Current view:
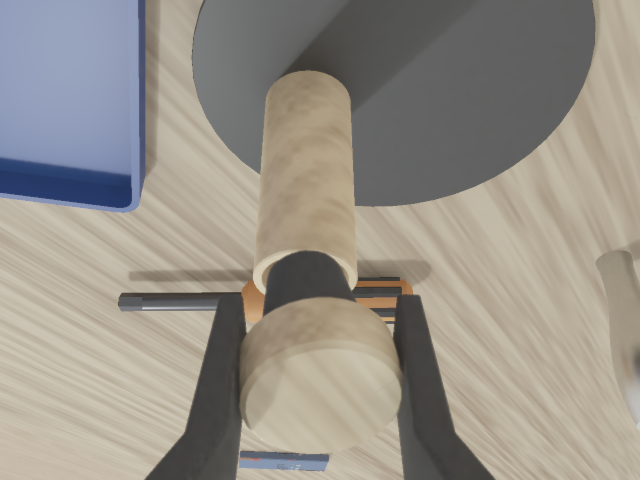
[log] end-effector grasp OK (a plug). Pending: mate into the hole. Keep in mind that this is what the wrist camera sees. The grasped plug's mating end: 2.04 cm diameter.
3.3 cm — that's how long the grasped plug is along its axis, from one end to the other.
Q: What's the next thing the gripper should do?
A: Swing the plug's rear end 6° to the left and 18° away from the viewer, pivoting on its tip. Shift the plug 16.9 mm away from the viewer. Then guide it straight in.

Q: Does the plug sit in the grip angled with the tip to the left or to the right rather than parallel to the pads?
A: Left
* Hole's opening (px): (305, 280)
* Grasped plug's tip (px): (305, 281)
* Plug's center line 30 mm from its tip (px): (321, 389)
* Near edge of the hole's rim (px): (305, 255)
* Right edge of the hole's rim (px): (349, 281)
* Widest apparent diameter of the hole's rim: 87 px
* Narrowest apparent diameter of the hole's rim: 48 px
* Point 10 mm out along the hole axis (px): (304, 316)
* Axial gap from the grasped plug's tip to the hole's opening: 11.2 mm
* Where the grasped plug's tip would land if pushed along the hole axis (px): (306, 238)
